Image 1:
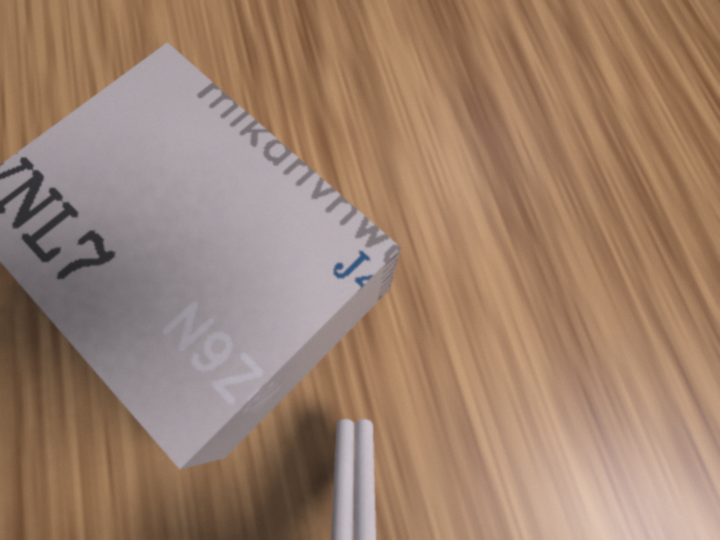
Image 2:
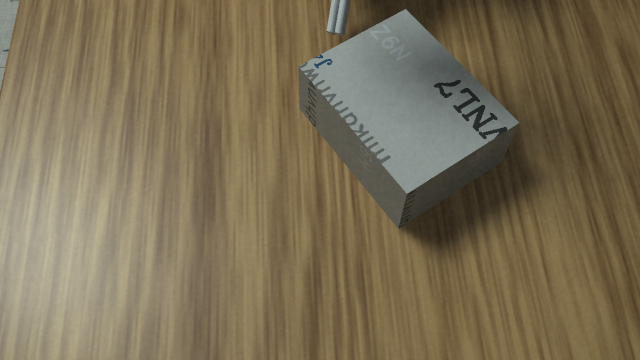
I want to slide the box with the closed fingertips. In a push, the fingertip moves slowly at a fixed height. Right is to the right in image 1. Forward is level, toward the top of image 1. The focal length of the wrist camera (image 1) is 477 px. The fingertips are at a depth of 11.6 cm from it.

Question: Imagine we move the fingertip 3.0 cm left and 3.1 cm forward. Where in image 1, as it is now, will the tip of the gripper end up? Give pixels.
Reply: (242, 313)

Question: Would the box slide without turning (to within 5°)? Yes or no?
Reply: Yes
